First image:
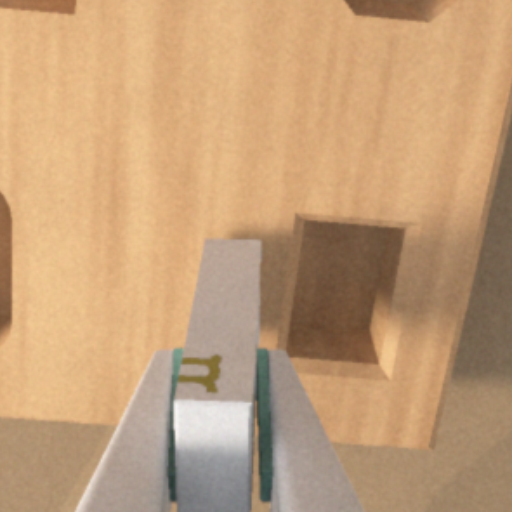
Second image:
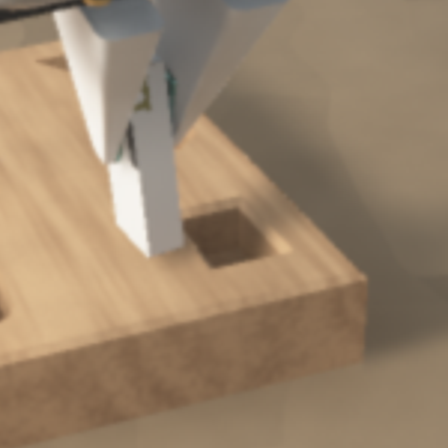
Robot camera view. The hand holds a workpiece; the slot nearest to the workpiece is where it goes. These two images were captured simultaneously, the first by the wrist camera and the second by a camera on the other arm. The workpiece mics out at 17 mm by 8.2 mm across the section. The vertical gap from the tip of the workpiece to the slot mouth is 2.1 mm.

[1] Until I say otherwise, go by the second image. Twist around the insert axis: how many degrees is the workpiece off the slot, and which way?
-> 5°, counterclockwise
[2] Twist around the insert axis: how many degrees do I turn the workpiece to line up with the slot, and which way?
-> 5°, clockwise
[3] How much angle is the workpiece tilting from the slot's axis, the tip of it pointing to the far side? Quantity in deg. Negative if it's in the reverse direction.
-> 1
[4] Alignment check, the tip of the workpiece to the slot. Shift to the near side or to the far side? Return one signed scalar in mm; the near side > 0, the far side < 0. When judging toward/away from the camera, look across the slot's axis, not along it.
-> -4.8
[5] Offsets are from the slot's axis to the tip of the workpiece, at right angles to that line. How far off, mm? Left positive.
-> 16.8 mm
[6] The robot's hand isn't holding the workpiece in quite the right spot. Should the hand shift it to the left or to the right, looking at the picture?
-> It should shift it to the right.
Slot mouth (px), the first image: (344, 300)
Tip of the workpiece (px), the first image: (232, 289)
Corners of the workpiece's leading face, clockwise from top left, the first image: (205, 237), (261, 239), (259, 340), (205, 338)
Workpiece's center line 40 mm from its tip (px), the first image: (214, 454)
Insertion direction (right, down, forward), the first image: [0.00, -0.41, 0.91]
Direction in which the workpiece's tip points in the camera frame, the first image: [0.06, -0.40, 0.91]
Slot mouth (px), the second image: (227, 230)
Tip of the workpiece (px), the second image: (150, 236)
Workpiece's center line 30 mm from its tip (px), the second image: (134, 109)
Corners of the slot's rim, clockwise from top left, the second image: (175, 213), (238, 200), (282, 248), (215, 264)
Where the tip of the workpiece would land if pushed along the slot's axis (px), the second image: (150, 244)
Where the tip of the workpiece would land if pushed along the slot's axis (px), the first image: (232, 283)
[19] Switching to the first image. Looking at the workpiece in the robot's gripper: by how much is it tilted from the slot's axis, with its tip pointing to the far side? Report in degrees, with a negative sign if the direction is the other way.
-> 1
